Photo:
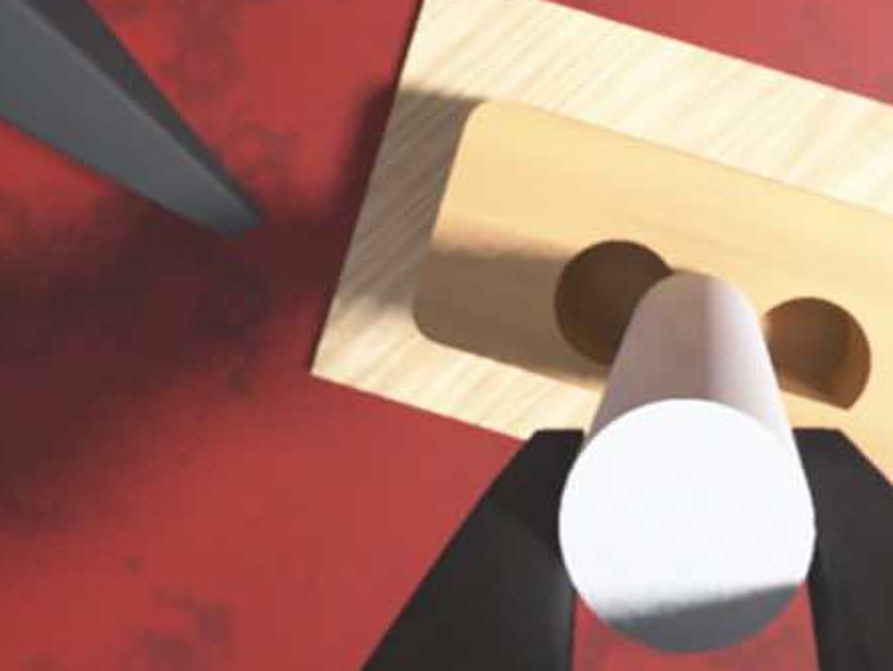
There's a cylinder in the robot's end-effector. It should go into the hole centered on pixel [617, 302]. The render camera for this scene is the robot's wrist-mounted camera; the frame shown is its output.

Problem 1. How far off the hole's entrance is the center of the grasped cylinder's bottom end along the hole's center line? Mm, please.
Hard to tell from nearly end-on: about 0 to 15 mm. A side view would settle it.
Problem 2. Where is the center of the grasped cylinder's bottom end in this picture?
(694, 337)
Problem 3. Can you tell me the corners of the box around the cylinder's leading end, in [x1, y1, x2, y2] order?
[630, 272, 759, 401]
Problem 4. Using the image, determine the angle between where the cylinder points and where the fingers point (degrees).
27
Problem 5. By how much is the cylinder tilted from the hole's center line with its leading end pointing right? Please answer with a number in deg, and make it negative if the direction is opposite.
2
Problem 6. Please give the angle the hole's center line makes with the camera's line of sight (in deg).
10
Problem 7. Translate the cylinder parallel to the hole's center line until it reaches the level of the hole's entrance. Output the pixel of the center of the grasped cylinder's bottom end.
(693, 332)
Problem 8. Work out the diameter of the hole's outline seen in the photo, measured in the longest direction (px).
128
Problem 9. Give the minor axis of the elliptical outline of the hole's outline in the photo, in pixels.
126
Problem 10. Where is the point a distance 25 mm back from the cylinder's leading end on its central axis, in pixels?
(693, 366)
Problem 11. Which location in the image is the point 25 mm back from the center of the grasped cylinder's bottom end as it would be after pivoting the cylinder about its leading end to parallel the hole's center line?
(699, 366)
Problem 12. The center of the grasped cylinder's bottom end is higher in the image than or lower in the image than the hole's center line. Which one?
lower
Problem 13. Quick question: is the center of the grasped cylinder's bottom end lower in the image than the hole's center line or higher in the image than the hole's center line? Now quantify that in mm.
5.9 mm lower
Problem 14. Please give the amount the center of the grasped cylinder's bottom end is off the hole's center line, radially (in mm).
16.2
